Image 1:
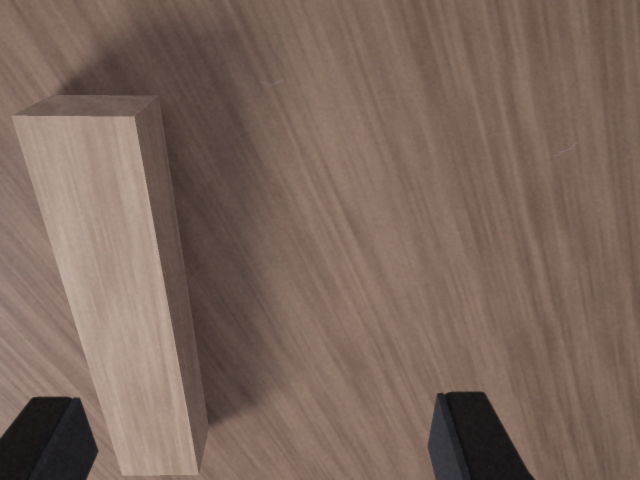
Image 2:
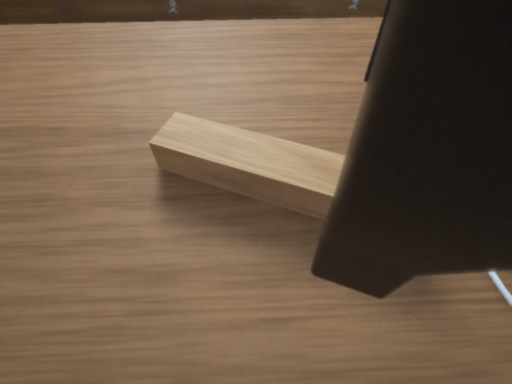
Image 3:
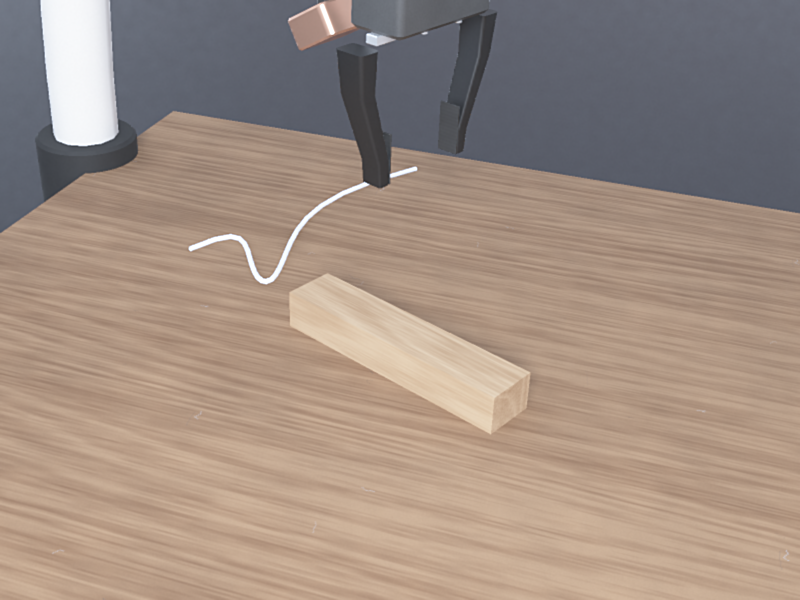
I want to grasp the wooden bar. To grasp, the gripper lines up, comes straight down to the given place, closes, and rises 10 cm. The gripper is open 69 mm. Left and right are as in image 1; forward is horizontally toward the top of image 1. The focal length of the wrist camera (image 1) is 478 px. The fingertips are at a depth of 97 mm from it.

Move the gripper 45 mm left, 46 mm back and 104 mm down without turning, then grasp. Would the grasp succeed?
No.
